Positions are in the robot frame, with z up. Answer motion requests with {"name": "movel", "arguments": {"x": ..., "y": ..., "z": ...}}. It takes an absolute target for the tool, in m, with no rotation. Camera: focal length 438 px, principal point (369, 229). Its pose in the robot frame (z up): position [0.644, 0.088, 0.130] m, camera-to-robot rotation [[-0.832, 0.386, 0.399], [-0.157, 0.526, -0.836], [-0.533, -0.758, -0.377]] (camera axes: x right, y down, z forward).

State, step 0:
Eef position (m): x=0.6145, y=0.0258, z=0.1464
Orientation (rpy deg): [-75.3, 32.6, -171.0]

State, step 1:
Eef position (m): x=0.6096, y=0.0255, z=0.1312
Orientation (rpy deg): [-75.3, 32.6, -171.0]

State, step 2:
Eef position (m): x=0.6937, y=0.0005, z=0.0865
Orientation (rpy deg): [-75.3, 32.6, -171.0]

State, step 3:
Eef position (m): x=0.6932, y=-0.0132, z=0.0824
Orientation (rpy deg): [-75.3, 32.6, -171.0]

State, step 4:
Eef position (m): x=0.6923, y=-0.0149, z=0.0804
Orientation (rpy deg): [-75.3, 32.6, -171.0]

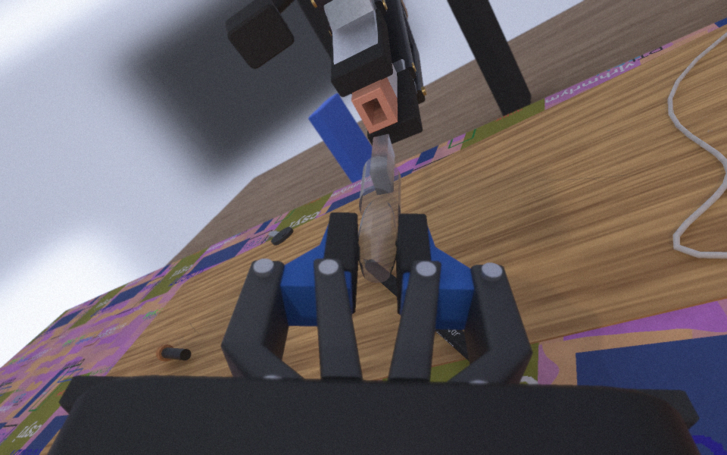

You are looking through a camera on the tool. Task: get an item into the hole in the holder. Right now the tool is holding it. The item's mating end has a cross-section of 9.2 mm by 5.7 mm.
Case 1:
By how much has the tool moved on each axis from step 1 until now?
x=0.0827, y=-0.0404, z=-0.0508

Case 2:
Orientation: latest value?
[-75.3, 32.6, -171.0]

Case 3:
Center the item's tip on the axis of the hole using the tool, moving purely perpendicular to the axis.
{"name": "movel", "arguments": {"x": 0.6928, "y": -0.0135, "z": 0.0868}}
